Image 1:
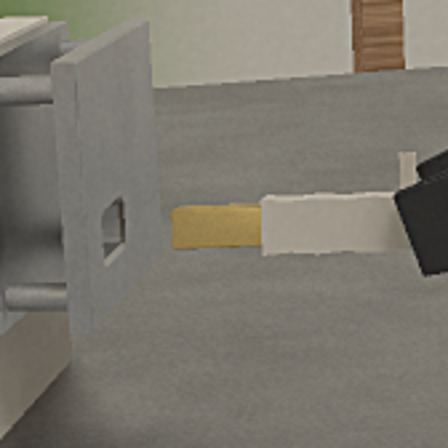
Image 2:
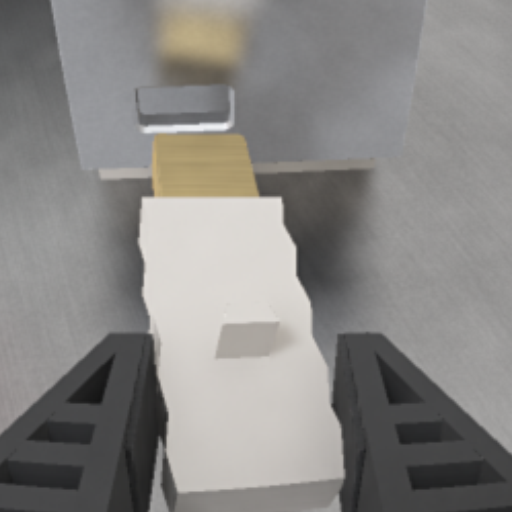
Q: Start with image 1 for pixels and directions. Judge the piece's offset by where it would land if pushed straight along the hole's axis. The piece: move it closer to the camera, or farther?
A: Closer

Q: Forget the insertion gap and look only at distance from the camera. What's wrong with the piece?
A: Too far from the camera.

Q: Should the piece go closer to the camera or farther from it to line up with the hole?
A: Closer

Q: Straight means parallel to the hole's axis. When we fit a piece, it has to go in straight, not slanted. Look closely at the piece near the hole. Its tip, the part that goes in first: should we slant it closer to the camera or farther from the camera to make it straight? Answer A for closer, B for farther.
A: B

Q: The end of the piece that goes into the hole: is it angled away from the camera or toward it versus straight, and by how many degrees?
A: Toward the camera, 5°

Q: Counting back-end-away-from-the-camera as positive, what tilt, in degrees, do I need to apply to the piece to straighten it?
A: -5 degrees
